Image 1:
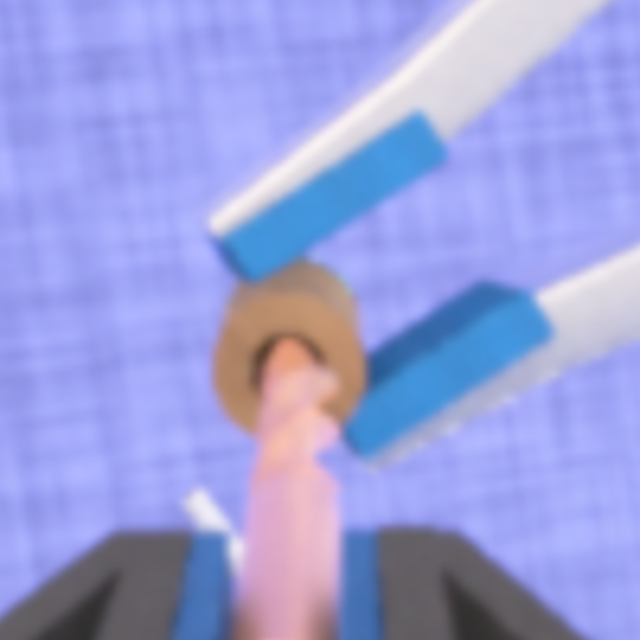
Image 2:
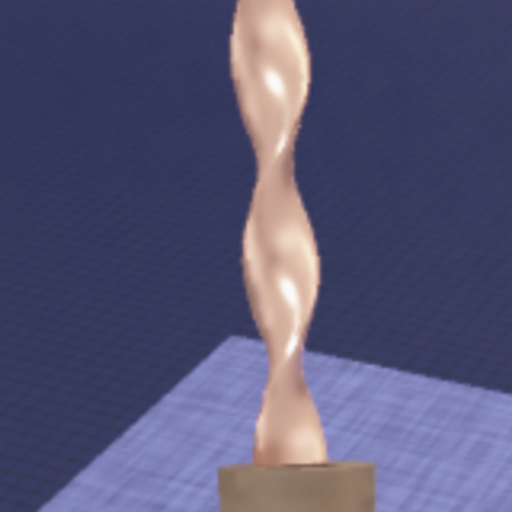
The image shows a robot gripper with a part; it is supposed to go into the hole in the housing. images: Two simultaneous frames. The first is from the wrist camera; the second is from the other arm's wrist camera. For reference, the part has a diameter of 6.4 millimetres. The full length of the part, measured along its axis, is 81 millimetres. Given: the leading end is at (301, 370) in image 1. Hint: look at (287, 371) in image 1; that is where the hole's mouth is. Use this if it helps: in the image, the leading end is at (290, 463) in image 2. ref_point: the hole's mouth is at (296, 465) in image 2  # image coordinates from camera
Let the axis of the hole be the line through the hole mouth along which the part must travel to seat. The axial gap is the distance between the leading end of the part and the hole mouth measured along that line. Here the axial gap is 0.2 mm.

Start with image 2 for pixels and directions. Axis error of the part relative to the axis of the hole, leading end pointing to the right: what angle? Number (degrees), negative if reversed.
1

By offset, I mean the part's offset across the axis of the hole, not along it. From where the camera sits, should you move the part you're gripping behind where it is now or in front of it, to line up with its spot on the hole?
Behind

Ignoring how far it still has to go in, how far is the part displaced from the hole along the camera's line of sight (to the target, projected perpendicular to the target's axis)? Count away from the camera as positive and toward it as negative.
-1.1 mm

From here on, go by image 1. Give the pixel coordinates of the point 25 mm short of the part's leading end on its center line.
(297, 443)

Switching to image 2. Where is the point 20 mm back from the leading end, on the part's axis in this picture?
(278, 221)

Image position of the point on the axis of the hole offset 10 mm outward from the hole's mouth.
(293, 347)

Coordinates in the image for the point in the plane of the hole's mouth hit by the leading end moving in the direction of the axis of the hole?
(290, 466)

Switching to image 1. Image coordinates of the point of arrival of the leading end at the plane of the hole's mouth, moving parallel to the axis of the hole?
(301, 369)
